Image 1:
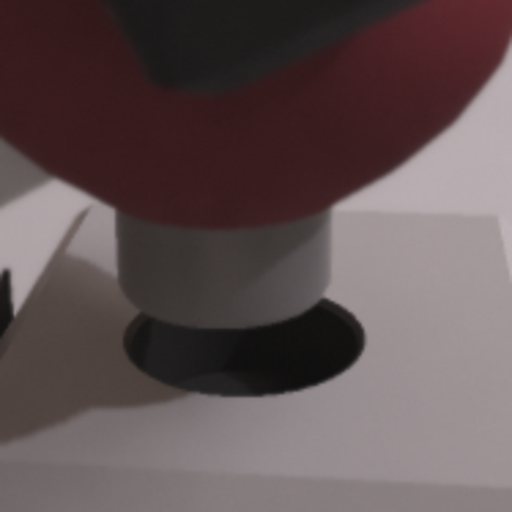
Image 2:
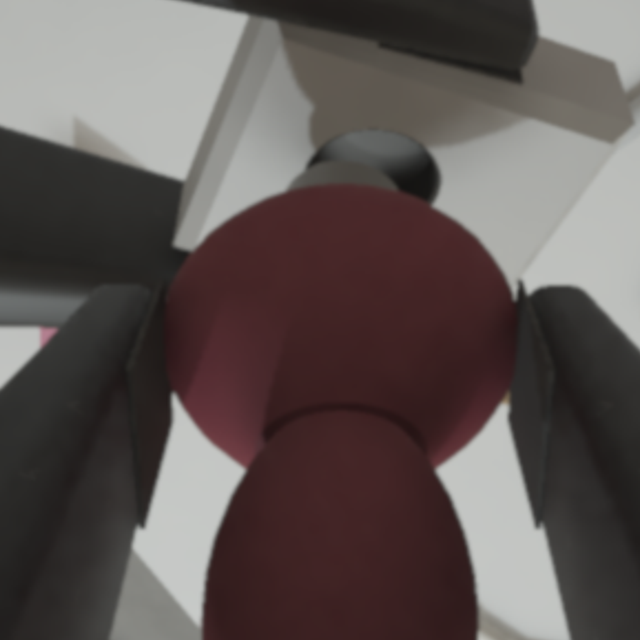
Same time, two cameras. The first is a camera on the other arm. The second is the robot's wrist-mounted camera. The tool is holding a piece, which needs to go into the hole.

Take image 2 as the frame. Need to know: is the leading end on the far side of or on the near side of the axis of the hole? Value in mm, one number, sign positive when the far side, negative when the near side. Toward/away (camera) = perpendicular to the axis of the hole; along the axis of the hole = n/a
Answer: -2.5

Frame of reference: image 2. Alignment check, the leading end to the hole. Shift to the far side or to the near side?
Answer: Far side

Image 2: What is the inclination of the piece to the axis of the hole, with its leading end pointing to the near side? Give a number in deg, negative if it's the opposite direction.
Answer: 0
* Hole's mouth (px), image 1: [244, 335]
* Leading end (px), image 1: [224, 282]
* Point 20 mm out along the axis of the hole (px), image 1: [242, 78]
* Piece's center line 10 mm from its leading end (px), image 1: [223, 147]
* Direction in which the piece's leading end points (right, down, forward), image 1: [0.00, 0.94, 0.33]
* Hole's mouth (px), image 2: [371, 183]
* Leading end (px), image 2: [341, 203]
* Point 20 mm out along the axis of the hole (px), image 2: [375, 298]
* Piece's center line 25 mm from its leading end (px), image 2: [341, 364]
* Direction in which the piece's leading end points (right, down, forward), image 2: [-0.01, -0.68, 0.73]
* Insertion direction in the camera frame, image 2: [-0.01, -0.68, 0.73]
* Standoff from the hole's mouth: 6.4 mm
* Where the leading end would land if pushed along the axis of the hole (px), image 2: [341, 169]
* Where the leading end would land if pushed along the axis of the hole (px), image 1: [225, 364]
